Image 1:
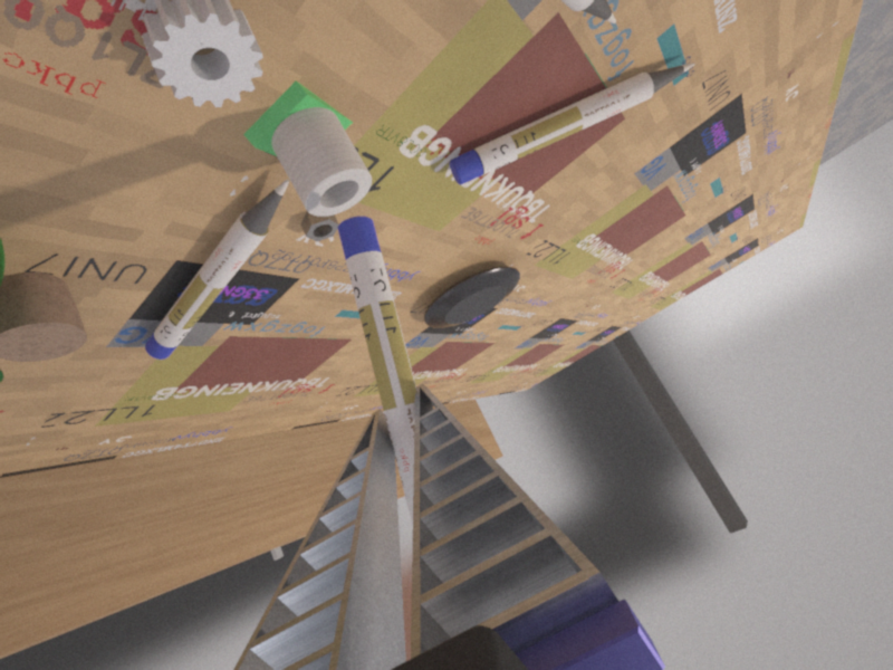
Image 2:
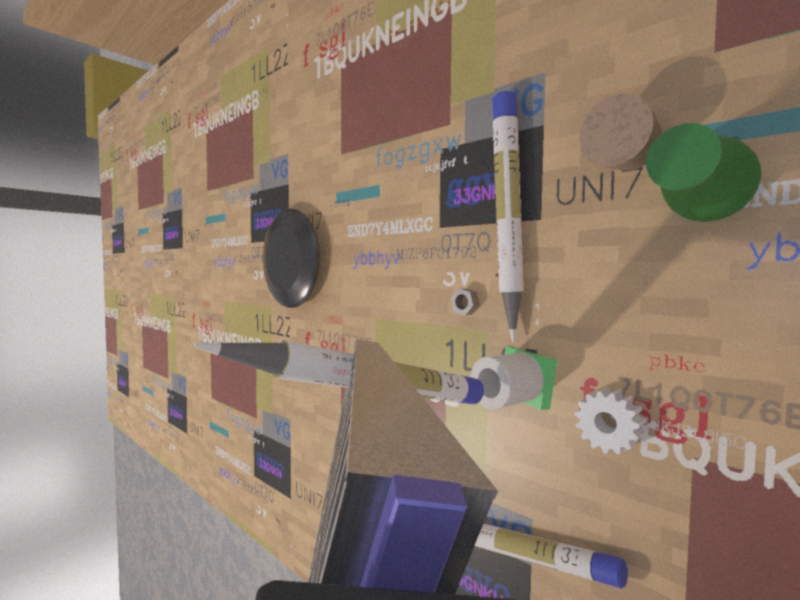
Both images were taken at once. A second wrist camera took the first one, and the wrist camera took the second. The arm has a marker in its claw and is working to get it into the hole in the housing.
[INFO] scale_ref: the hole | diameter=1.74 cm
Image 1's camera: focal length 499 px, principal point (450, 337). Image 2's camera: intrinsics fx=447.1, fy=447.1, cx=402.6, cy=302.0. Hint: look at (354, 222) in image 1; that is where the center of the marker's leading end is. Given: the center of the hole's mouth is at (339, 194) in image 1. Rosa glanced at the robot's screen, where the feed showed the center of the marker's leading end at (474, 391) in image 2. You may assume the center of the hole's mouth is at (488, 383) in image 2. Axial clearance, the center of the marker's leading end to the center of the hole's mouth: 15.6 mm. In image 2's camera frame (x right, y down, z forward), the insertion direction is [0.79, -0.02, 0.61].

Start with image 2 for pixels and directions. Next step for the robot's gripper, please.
Tilt the marker's rear end 12° toward the bottom of the picture and 9° further from the camera, pivoting on its leading end. Move the marker 3 mm toward the top of the picture and 3 mm further from the camera. Then guide it straight in.
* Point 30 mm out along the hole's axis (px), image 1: (374, 255)
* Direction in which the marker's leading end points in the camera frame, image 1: [-0.26, -0.96, 0.09]
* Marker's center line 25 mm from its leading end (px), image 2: (444, 386)
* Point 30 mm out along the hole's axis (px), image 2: (450, 390)
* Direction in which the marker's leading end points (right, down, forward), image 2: [0.71, 0.23, 0.66]
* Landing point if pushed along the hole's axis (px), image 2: (493, 387)
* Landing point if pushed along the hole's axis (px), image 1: (336, 190)
